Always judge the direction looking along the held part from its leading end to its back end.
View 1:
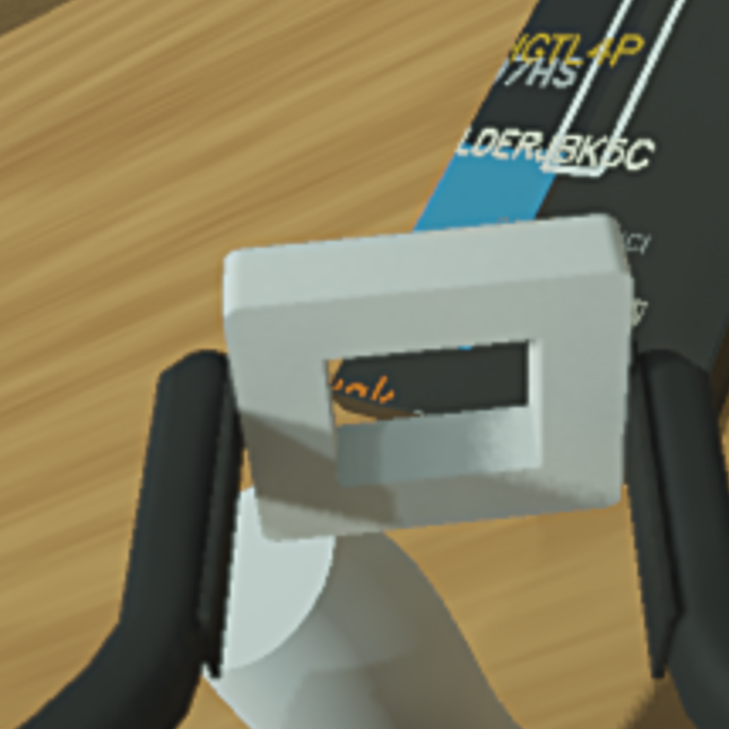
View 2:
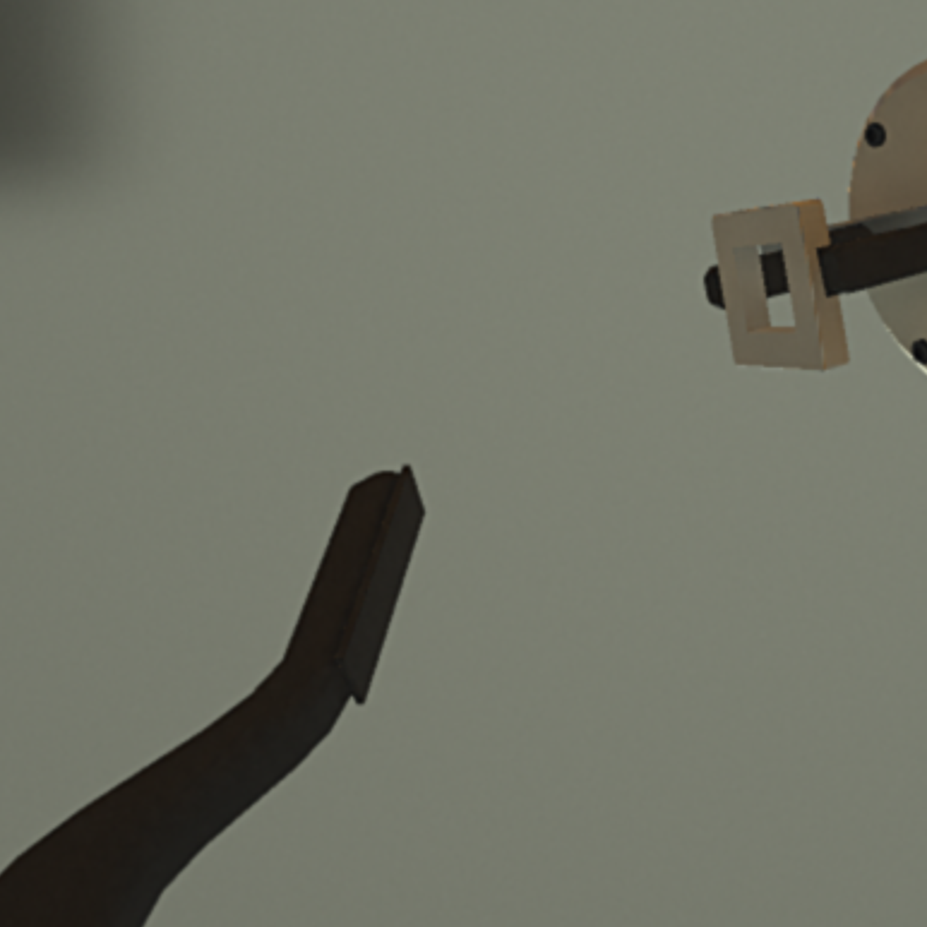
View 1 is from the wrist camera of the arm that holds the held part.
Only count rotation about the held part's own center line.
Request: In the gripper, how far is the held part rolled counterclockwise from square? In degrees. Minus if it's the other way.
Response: -3
